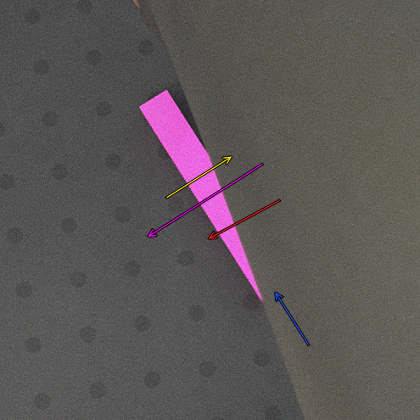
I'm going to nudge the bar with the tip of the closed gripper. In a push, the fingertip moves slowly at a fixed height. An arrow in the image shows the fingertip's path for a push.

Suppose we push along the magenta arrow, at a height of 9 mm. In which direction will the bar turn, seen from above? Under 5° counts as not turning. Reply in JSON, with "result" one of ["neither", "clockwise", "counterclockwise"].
{"result": "counterclockwise"}
